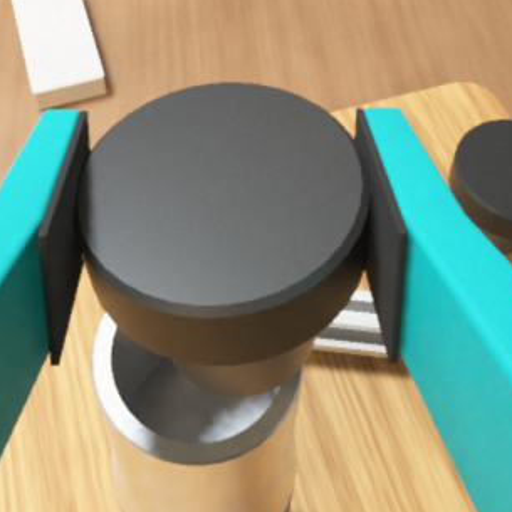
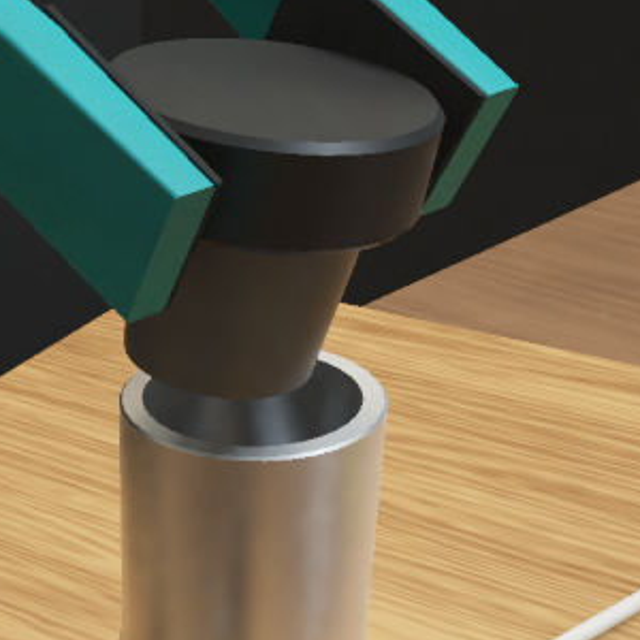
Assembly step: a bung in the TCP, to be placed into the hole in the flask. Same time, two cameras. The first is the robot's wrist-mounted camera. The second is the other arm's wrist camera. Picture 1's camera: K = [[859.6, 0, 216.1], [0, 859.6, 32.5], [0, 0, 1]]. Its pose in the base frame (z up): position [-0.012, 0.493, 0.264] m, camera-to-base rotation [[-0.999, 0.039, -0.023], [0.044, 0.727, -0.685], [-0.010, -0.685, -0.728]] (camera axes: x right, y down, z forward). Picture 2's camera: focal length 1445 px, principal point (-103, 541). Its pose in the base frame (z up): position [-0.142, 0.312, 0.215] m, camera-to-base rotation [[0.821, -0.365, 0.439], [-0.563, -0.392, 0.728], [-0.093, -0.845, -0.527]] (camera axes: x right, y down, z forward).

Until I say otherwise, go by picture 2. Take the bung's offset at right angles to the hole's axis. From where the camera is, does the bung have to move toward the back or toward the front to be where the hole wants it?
back

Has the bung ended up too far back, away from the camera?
No

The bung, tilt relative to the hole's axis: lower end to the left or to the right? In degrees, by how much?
Left, 9°

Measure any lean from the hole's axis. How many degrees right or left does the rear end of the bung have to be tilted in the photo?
9° left.

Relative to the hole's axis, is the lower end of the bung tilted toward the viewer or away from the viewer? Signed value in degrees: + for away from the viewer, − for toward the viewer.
1
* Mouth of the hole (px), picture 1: (197, 350)
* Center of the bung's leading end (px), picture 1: (240, 323)
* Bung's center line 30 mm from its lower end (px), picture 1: (221, 201)
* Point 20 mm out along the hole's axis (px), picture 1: (194, 294)
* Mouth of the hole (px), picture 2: (250, 395)
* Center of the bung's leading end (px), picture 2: (217, 353)
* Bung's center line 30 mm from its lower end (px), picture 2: (262, 124)
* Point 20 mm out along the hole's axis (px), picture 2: (256, 253)
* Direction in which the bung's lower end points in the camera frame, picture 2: [-0.05, 0.82, 0.57]
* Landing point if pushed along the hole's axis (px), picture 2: (216, 412)
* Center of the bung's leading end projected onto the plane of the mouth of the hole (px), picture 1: (239, 346)

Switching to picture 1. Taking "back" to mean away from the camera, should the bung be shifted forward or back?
forward

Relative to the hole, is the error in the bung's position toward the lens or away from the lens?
Away from the lens
